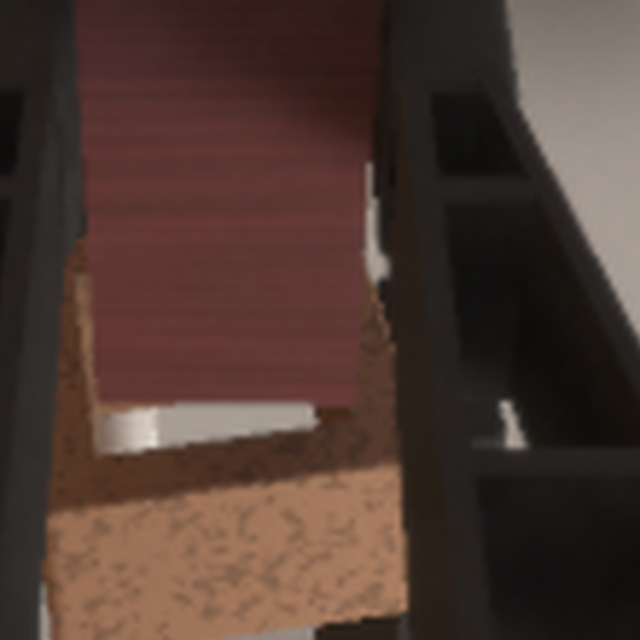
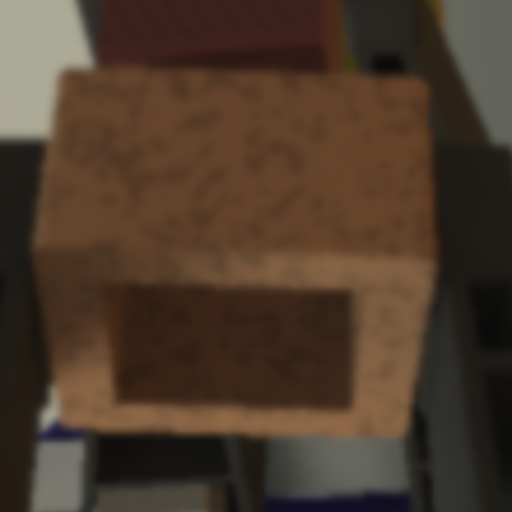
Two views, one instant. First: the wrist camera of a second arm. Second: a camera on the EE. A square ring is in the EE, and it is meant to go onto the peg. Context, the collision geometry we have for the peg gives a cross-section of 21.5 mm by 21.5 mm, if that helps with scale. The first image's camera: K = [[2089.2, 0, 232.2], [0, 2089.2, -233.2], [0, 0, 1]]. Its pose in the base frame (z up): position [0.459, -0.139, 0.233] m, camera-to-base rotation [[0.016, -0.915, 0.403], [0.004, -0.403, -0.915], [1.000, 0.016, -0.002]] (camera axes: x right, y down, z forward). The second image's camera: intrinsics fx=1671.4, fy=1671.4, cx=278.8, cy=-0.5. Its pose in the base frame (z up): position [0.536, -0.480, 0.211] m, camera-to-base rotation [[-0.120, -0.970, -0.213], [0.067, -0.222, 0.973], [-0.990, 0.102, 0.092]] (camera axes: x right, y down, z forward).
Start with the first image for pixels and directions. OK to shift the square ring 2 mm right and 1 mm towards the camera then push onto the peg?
No. Swing the square ring's rear end 6.7 degrees away from the camera, pivoting on its leading end. Roll it 8.8 degrees counterclockwise, as seen from its rear end. Then make that move, and push it straight on.
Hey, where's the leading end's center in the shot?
(206, 344)
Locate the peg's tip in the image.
(226, 302)
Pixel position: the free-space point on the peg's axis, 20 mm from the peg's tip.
(225, 444)
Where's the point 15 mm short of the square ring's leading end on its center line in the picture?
(212, 463)
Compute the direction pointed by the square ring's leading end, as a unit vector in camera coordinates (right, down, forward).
[-0.03, -0.87, -0.49]
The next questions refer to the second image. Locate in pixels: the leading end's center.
(241, 175)
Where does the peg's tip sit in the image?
(226, 129)
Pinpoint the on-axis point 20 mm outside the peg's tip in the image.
(220, 295)
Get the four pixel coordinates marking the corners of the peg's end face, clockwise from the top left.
(96, 62), (323, 42), (346, 192), (138, 209)
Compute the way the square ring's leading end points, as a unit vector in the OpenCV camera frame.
[0.02, -0.76, 0.65]
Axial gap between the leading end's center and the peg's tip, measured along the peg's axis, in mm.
7 mm
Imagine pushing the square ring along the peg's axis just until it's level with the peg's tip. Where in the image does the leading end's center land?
(242, 124)
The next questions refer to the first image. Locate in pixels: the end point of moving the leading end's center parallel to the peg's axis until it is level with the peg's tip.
(206, 296)
